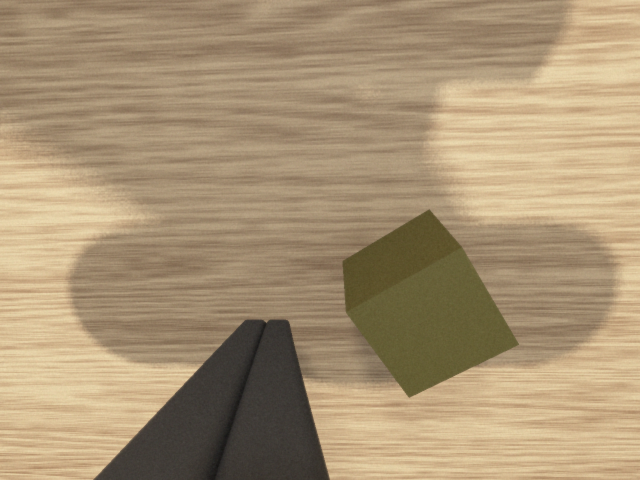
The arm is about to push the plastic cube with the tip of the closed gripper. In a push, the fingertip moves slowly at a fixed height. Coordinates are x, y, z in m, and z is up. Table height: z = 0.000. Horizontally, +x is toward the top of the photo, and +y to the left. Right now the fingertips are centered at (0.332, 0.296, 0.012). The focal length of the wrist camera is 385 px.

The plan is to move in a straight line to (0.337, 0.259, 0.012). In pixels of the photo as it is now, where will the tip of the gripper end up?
(392, 323)

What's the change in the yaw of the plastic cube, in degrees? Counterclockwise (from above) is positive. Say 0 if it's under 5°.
16

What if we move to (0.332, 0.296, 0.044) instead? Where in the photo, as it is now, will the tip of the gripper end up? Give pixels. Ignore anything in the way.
(246, 415)

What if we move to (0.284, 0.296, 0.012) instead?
(274, 454)

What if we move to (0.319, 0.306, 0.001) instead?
(243, 348)

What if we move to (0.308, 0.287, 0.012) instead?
(299, 397)
